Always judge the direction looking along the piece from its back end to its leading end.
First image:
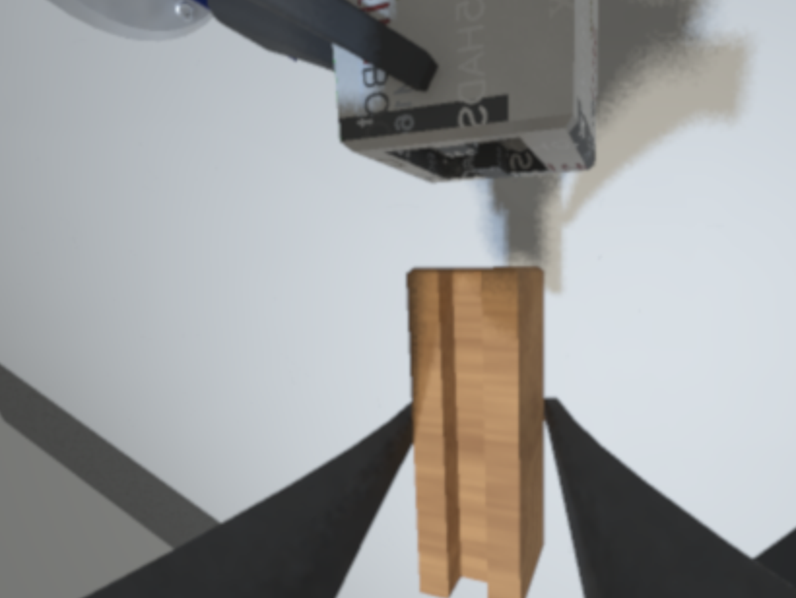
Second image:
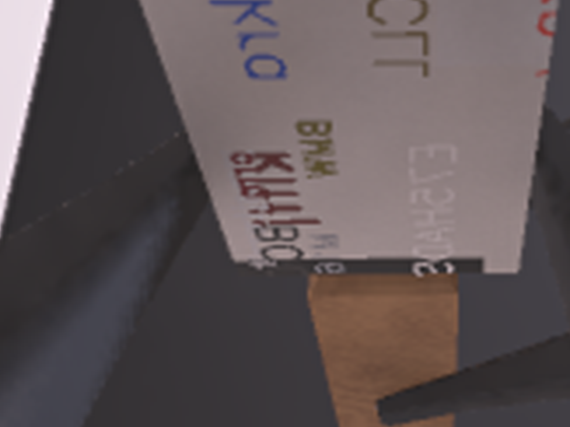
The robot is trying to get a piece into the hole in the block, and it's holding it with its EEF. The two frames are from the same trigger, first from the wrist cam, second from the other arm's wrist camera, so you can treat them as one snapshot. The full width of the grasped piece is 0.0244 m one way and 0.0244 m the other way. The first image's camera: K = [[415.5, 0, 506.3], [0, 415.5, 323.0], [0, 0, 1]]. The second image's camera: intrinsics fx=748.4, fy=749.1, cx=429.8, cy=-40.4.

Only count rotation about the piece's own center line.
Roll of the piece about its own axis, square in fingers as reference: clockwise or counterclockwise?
counterclockwise

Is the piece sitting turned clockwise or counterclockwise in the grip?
counterclockwise
